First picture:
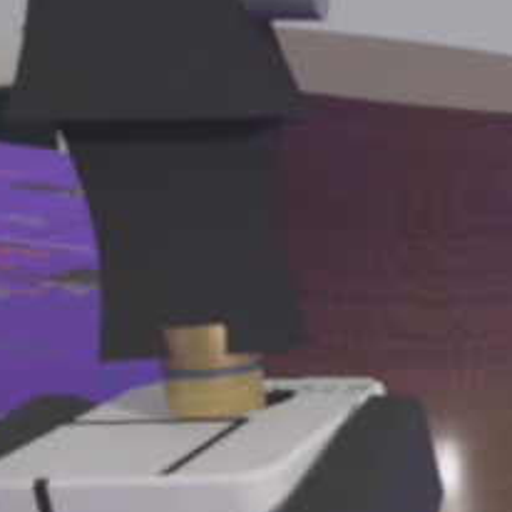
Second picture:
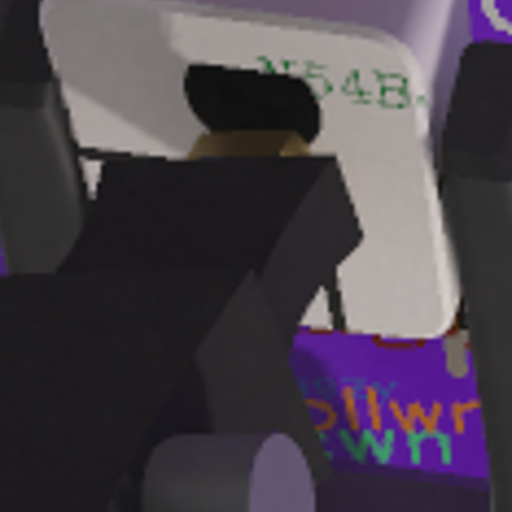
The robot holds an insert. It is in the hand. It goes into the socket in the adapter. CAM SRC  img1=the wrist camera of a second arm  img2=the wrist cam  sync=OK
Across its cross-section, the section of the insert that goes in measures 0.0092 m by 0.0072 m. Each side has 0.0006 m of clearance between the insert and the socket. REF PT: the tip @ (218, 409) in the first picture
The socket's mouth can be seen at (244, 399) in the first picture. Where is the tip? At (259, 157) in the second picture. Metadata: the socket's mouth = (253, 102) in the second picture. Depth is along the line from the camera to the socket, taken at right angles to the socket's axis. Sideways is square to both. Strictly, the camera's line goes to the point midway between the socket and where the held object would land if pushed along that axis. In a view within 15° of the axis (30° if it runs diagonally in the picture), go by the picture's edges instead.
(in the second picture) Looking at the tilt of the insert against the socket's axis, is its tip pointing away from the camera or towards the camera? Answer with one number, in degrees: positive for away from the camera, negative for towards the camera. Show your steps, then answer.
Tip at (259, 157)
30 mm back along its center line: (132, 384)
If it were straight, that would be at (147, 420)
The difference has a component of 26.1 px towards the camera
At about 8.9 px/mm, that's 26.1 / 8.9 = 2.9 mm
Its rear end leans asin(2.9 / 30) = 6° that way, so its tip points away from the camera
So: +6
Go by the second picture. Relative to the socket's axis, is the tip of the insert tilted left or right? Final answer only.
Right
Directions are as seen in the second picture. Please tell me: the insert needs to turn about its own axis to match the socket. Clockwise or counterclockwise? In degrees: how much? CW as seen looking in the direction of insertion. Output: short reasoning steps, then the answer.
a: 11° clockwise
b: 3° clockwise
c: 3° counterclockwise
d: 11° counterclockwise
Across its tip, its midline runs from (206, 159) to (312, 156)
Matched to the socket, that would run from (203, 150) to (314, 165)
So it's rolled about 11° counterclockwise
So: a
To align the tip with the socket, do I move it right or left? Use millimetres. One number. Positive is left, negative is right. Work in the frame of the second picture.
+2.0
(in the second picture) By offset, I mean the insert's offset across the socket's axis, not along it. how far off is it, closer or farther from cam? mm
farther, 4.8 mm
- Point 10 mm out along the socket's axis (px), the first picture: (226, 309)
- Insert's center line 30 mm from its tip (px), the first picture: (173, 116)
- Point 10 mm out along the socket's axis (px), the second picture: (217, 184)
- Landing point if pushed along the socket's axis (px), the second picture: (260, 154)
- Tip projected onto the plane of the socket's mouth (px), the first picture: (219, 413)
